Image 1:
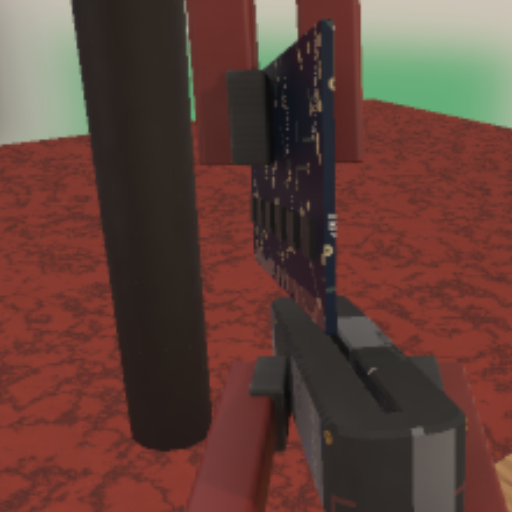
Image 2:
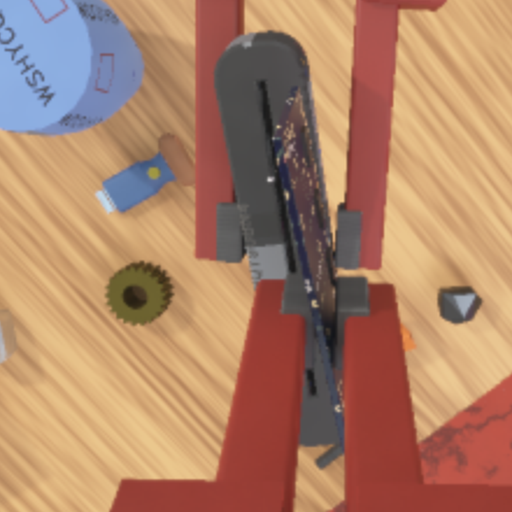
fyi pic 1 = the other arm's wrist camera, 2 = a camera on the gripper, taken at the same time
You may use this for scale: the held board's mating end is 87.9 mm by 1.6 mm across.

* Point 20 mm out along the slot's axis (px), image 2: (285, 289)
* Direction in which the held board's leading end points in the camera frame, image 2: [-0.01, -0.46, 0.89]
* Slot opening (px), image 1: (343, 344)

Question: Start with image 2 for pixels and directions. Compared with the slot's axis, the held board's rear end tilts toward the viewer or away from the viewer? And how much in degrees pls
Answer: 0.3° away

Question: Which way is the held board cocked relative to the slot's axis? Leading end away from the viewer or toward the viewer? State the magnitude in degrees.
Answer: 0.3° toward

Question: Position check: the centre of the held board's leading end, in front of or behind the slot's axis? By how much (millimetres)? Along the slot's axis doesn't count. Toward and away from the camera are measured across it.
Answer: 3 mm in front

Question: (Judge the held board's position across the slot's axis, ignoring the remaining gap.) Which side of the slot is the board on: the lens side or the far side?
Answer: the lens side
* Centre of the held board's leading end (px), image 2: (332, 267)
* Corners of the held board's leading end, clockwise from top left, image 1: (255, 261), (262, 261), (334, 331), (323, 332)
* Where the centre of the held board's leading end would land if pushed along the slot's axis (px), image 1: (288, 349)

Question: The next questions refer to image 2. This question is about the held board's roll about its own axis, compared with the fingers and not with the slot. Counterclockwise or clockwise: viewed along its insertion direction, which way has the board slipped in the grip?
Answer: It has slipped counterclockwise in the grip.

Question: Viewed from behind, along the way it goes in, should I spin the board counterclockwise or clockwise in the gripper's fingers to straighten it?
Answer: clockwise
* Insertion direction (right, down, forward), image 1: [0.02, 0.96, 0.27]

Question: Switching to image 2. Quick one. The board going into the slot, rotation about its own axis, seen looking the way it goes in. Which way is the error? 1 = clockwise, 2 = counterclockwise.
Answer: 2
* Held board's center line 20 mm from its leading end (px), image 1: (281, 182)
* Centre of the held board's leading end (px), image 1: (284, 287)
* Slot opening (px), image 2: (290, 255)

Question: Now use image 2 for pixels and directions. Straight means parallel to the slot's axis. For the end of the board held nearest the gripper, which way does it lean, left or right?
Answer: left
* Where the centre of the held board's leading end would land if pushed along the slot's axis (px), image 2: (332, 247)
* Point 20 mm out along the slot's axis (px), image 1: (339, 245)
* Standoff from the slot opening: 12 mm
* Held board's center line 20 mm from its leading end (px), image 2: (329, 305)
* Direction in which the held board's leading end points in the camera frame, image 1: [-0.01, 0.96, 0.26]

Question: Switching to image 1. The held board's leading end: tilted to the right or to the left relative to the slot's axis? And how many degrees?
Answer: 1.5° left

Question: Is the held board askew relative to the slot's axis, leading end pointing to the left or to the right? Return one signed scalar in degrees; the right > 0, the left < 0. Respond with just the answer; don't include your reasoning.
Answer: -1.5

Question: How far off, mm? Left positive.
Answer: 11 mm
